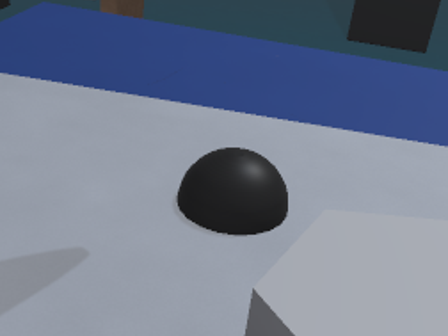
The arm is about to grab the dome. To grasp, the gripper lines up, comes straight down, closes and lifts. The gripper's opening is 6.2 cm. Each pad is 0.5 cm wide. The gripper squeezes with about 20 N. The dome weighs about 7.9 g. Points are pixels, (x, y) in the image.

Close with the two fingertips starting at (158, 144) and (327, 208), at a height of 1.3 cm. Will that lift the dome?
No
